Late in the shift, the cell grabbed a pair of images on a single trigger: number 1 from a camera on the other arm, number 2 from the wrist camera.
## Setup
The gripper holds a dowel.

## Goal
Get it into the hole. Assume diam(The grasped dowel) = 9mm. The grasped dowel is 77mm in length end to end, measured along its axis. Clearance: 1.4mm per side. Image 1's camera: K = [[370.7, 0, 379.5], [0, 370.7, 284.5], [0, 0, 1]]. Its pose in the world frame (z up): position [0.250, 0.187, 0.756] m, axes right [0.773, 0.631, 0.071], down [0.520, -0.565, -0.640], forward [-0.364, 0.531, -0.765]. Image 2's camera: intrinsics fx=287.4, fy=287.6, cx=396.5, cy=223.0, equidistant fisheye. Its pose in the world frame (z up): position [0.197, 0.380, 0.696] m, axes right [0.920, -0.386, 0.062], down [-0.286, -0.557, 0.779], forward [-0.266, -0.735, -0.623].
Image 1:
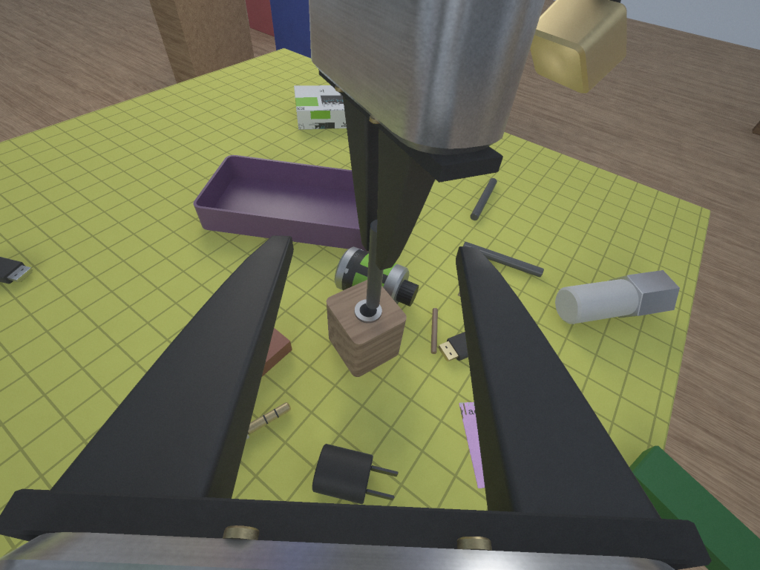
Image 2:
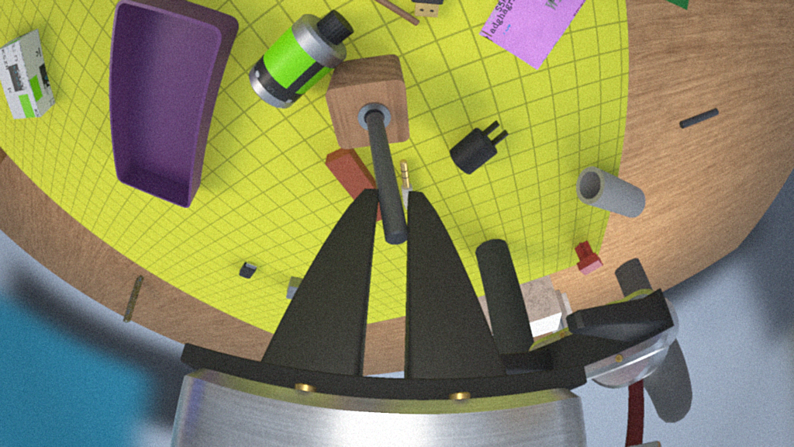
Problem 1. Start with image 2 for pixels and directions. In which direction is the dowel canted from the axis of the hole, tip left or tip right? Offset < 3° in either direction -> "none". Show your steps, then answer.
Tip at (374,118)
50 mm back along its center line: (387,185)
If it were straight, that would be at (374,180)
The difference has a component of 12.2 px right
At about 2.43 px/mm, that's 12.2 / 2.43 = 5.0 mm
Its rear end leans asin(5.0 / 50) = 6° that way, so its tip points left
Answer: left
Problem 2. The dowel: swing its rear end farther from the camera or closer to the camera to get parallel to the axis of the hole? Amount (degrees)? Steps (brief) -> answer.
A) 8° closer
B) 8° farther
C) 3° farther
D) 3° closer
Tip at (374,118)
50 mm back along its center line: (387,185)
If it were straight, that would be at (374,180)
The difference has a component of 5.3 px farther from the camera
At about 1.77 px/mm, that's 5.3 / 1.77 = 3.0 mm
Its rear end leans asin(3.0 / 50) = 3° that way, so its tip points closer to the camera
Answer: D
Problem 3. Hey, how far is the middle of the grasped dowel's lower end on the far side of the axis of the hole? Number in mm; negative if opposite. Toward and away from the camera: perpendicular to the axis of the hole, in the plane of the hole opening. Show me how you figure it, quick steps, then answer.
Image 2: tip at (374,118), hole at (374,118)
Image 1: tip at (372,303), hole at (368,310)
Let g be the gap along the axis, d the offset away from image 2's camera, and s the offset to the right in image 2
s ≈ 0.1 mm
In image 2 it looks 0.3 mm out along the axis: 0.5 g + 0.86 d = 0.3
In image 1 it looks 4.3 mm out along the axis: 0.59 g - 0.38 d - 0.71 s = 4.3
Solving: g = 5.6 mm, d = -2.9 mm
Answer: -2.9
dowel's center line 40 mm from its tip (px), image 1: (375,268)
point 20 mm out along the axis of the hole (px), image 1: (369,291)
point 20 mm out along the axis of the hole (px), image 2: (374,137)
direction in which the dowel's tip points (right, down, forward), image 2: [-0.16, -0.81, 0.57]
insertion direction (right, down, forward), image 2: [-0.06, -0.78, 0.62]
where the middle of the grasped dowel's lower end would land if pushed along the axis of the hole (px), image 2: (374,113)
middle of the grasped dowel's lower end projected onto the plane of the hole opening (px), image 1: (372,308)
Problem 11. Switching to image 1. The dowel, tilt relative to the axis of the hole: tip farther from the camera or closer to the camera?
farther
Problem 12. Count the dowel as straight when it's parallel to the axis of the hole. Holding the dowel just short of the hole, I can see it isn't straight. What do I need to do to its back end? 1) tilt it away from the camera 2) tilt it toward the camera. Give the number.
1
